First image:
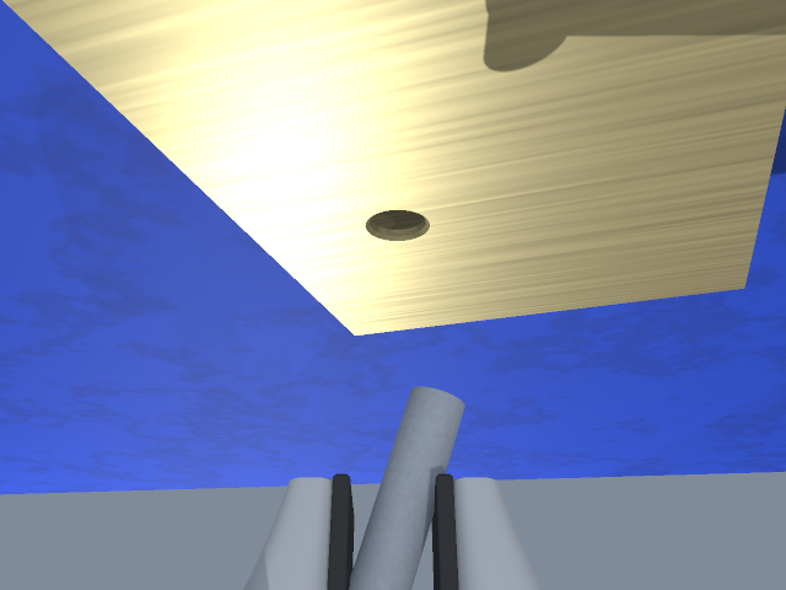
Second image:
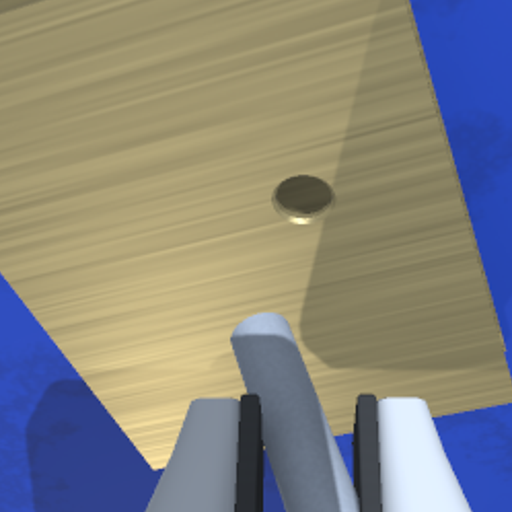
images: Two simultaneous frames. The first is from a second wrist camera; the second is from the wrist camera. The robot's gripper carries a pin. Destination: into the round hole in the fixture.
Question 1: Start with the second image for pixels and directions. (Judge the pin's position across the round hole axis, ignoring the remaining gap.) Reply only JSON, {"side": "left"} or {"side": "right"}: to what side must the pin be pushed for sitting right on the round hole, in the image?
{"side": "right"}
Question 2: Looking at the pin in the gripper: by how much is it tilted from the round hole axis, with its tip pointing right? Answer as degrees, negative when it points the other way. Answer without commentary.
-18.1
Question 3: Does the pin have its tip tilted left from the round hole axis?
yes
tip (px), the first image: (437, 398)
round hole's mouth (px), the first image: (397, 226)
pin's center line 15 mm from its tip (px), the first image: (409, 488)
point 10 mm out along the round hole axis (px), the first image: (398, 277)
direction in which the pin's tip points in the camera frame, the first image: [0.31, -0.87, 0.39]
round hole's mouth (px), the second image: (303, 200)
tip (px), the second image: (260, 334)
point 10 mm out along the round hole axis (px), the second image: (303, 238)
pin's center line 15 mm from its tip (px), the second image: (289, 414)
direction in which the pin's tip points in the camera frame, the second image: [-0.31, -0.61, 0.73]
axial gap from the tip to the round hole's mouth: 31.1 mm
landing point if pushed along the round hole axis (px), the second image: (268, 198)
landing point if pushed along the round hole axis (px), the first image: (433, 226)
